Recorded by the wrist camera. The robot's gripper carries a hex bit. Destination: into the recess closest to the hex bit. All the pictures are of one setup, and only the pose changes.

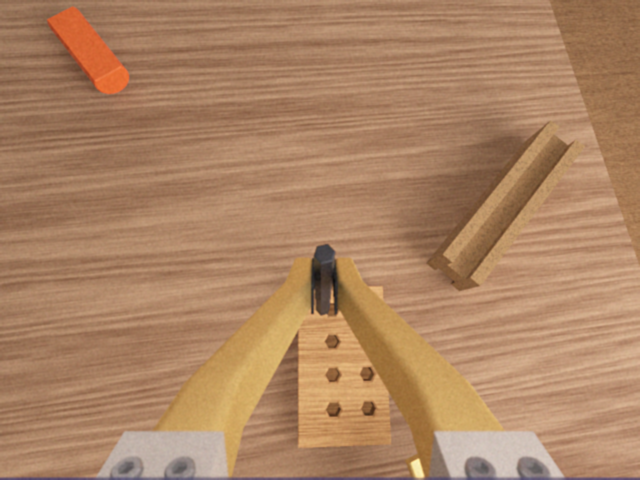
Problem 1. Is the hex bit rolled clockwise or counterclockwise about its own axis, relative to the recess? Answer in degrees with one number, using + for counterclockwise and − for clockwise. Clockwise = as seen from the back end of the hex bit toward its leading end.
12

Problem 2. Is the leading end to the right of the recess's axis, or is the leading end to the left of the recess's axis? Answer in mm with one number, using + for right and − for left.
-5

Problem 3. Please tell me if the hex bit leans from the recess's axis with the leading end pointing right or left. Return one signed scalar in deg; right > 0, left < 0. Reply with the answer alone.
4

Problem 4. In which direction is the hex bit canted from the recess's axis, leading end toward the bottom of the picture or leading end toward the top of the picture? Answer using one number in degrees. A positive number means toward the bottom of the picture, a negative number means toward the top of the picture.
10

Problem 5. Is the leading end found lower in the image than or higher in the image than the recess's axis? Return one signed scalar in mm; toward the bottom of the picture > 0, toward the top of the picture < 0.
0

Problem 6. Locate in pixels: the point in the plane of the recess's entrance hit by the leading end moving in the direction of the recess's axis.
[322, 309]

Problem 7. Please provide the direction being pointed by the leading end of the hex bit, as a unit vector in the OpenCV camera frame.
[0.00, 0.41, 0.91]

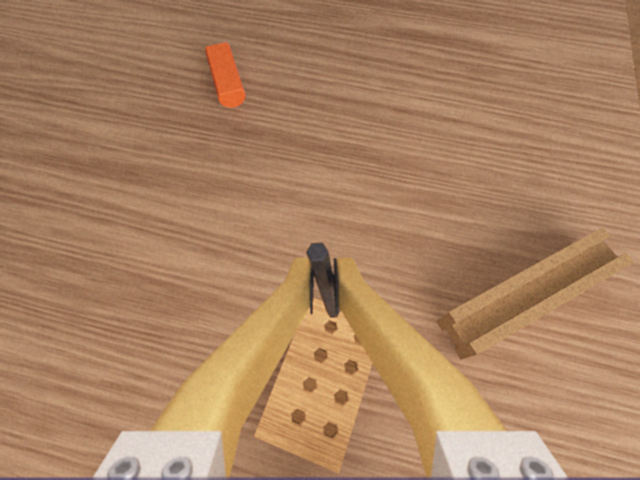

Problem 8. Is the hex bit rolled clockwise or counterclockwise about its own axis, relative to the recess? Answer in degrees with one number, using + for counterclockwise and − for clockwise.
21

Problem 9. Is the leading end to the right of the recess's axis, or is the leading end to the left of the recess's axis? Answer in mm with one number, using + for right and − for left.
1

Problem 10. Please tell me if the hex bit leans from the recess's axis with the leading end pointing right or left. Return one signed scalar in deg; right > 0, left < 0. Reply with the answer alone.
6

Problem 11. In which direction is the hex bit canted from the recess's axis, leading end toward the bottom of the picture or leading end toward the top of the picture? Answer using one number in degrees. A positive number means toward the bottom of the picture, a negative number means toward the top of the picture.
2

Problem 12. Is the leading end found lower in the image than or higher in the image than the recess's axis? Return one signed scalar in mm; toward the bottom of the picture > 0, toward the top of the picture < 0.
-4

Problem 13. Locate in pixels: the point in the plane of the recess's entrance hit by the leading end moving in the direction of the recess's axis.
[332, 320]

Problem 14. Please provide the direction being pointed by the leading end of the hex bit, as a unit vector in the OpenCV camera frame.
[0.10, 0.43, 0.90]

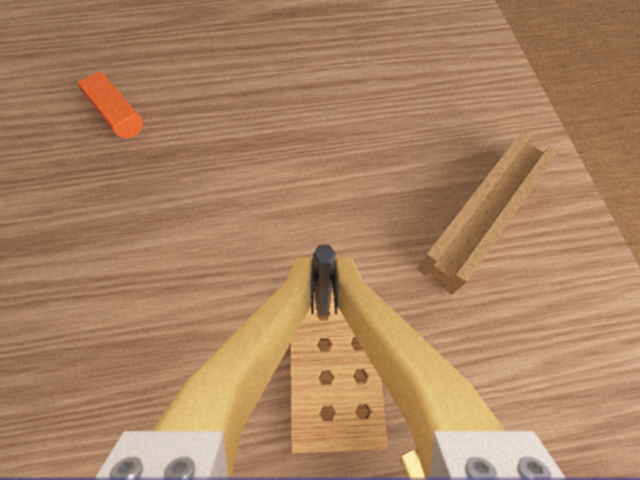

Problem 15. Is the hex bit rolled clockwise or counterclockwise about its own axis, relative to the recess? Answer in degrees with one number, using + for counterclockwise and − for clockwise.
0

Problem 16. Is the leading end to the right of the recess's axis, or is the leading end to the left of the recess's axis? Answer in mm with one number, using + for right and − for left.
0

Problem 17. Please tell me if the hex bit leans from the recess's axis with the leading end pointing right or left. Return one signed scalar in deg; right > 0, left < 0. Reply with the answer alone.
0

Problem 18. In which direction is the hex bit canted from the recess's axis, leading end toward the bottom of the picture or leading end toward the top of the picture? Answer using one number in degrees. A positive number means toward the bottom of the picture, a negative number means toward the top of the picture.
0

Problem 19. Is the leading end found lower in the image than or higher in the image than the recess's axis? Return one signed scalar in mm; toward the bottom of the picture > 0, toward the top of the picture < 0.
0

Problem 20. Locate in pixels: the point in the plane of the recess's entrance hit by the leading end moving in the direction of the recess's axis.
[322, 313]

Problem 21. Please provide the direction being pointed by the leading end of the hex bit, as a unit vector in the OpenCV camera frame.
[0.00, 0.41, 0.91]

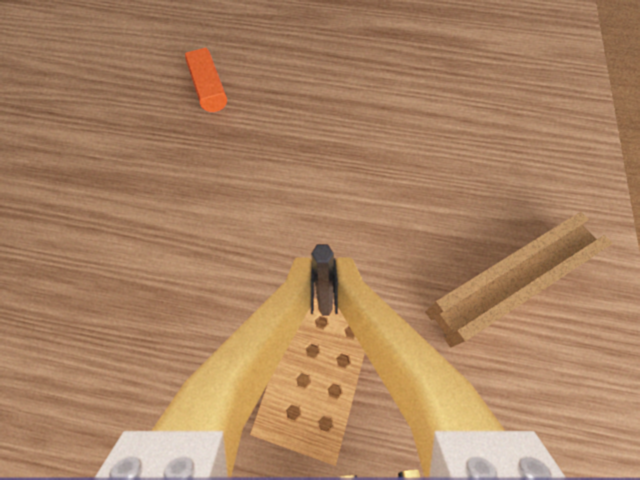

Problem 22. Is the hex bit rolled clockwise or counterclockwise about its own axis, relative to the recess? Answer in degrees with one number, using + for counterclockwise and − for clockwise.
17

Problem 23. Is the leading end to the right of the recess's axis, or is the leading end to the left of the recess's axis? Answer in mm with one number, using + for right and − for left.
2

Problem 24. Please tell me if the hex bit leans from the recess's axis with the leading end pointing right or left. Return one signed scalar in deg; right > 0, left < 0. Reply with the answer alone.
1

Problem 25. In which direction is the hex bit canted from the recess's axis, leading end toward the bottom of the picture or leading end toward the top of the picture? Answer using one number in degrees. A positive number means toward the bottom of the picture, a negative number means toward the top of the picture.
0

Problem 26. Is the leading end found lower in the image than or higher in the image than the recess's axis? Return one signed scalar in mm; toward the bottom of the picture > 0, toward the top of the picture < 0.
-2

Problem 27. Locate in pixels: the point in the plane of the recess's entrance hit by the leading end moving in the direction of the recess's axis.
[325, 319]

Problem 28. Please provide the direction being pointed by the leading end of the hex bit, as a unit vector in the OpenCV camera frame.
[0.03, 0.41, 0.91]

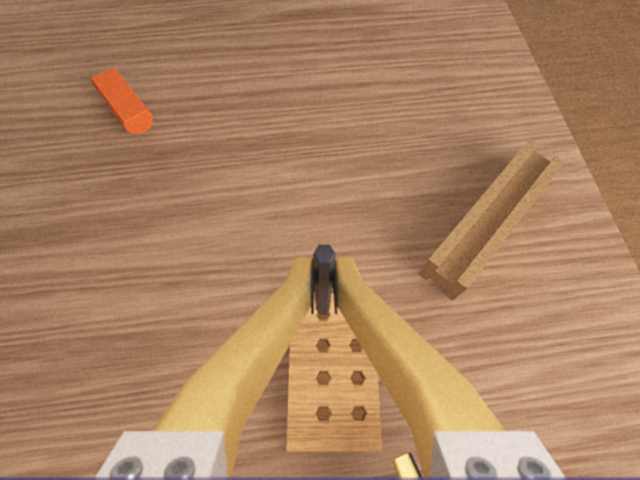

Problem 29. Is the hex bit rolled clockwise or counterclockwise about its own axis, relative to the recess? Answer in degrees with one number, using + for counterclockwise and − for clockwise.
0

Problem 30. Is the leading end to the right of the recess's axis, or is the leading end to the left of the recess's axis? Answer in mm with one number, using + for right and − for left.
0

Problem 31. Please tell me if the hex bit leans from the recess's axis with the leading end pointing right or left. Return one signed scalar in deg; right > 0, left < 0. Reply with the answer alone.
0

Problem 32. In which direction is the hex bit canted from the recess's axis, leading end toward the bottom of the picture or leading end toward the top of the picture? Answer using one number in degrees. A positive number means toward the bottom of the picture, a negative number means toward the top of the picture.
0

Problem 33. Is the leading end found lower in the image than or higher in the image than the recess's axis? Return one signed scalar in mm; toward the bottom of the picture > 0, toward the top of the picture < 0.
0

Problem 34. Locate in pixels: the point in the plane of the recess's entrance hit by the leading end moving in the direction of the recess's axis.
[322, 314]

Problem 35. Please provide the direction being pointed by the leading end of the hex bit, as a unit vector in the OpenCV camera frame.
[0.00, 0.41, 0.91]

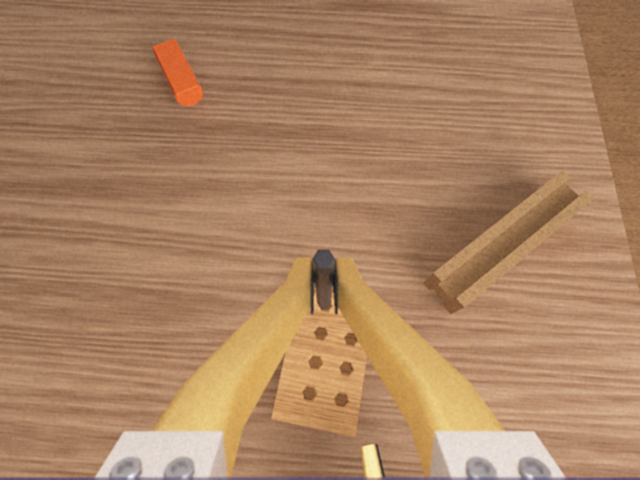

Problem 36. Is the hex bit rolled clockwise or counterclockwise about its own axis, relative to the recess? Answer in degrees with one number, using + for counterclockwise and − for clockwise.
11

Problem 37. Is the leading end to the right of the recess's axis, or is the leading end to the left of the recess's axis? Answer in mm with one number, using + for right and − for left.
-1

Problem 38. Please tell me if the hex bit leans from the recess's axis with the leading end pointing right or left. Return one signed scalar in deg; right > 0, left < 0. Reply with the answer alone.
0

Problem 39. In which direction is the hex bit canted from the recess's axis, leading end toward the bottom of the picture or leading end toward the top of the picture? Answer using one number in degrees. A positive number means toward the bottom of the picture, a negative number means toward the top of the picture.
0

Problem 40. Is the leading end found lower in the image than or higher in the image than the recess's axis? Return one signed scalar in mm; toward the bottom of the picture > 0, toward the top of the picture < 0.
4

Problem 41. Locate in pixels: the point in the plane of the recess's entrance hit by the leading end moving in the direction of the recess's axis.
[324, 311]

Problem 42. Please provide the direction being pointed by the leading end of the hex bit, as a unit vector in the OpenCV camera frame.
[0.01, 0.35, 0.94]

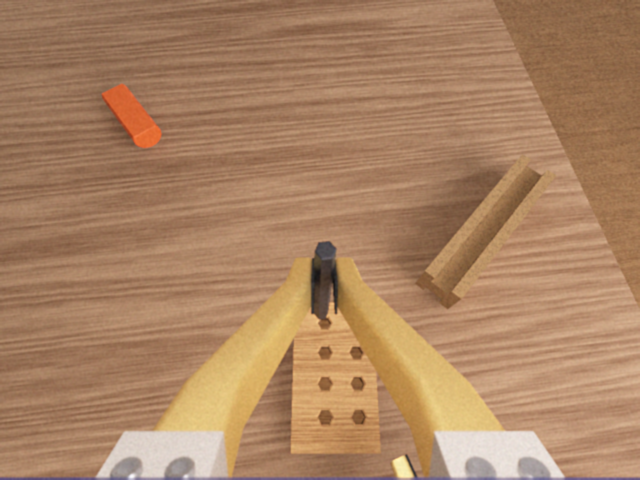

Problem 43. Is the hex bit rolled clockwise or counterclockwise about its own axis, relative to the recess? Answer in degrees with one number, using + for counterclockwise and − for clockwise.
9

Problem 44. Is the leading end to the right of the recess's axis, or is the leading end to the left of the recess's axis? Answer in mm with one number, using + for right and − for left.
-2

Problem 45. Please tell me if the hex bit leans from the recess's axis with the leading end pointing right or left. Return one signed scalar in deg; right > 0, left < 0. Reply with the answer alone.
-1

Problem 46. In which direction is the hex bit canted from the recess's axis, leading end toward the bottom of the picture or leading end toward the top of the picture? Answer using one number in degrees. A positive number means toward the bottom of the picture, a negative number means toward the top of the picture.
2

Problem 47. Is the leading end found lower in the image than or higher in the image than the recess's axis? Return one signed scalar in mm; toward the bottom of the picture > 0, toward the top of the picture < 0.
0

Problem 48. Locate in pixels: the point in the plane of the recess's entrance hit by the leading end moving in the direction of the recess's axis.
[321, 322]

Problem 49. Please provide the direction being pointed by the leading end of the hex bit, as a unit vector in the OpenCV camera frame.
[-0.02, 0.45, 0.89]

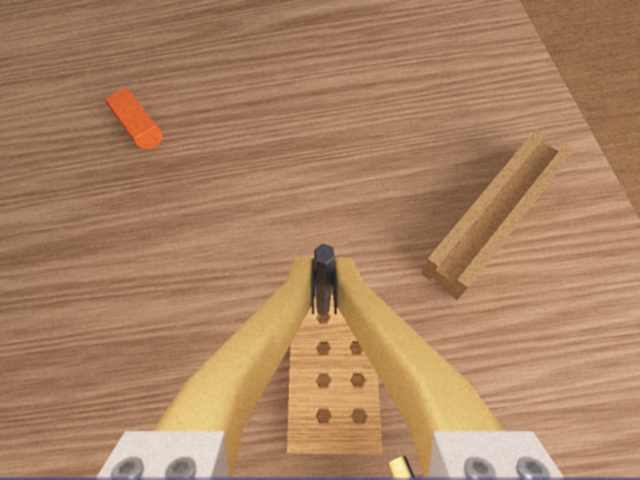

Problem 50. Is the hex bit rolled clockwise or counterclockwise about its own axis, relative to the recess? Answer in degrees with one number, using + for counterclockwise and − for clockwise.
-20

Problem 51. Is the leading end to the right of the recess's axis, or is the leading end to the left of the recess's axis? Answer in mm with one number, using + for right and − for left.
1

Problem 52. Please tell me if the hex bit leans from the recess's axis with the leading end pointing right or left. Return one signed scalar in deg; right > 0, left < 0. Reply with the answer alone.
-5

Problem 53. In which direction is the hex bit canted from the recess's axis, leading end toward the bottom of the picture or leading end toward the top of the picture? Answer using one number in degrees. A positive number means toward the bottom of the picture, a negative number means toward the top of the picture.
0

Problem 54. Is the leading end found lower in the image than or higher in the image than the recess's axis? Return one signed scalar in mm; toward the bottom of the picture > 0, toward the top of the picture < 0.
-1

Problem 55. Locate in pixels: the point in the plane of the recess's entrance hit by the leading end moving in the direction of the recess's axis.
[324, 314]

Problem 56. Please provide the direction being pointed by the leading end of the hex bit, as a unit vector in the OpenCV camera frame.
[0.00, 0.41, 0.91]
